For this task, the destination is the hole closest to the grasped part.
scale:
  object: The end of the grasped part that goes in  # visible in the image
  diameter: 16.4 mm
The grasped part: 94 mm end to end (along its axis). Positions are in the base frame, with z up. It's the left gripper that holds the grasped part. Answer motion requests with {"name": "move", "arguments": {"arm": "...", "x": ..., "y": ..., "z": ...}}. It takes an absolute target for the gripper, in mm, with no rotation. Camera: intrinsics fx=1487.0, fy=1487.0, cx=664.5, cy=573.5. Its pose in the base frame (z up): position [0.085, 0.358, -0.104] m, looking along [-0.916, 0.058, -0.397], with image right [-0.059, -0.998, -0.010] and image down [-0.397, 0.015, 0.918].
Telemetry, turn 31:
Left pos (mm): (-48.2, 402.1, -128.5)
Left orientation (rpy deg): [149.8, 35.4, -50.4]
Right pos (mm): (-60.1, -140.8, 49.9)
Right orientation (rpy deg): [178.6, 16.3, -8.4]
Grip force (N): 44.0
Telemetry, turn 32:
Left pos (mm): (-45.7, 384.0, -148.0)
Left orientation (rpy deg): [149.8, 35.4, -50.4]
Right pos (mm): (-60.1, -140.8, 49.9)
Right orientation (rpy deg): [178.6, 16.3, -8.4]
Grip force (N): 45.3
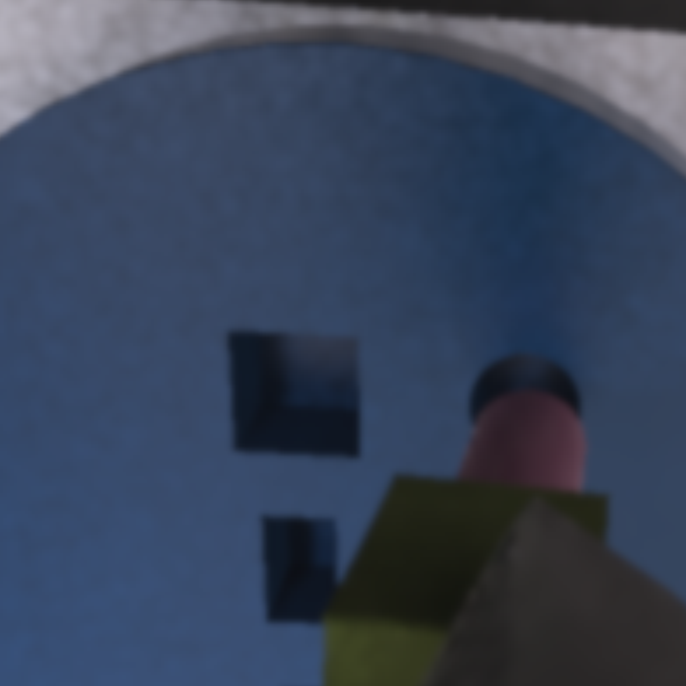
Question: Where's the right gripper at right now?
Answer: (-60.1, -140.8, 49.9)

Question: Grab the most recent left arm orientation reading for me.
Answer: [149.8, 35.4, -50.4]
